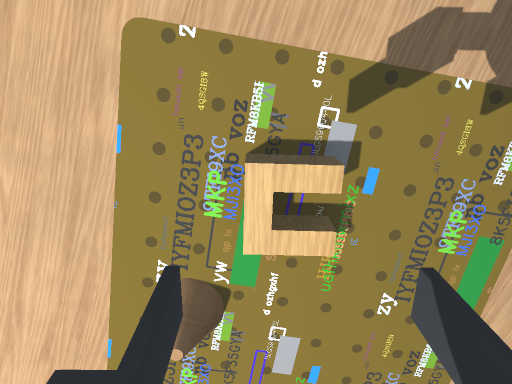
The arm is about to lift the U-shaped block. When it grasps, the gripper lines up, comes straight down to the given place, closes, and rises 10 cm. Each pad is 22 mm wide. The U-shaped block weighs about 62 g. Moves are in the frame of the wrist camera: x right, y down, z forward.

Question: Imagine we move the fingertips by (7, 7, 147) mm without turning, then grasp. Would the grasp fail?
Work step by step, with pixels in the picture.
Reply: Open fingertips: (230, 246) and (337, 247)
Their height above the table: 14 mm
Way in: clear.
The fingers overlap it by 16 mm from their tips.
Width at the pads: 68 mm
Once gripped, the pads press on it head-on.
Weight: about 62 g
Center of mass: (283, 204), 33 mm horizontally from the middle of where it's gripped
The pads can hold that.
Answer: No
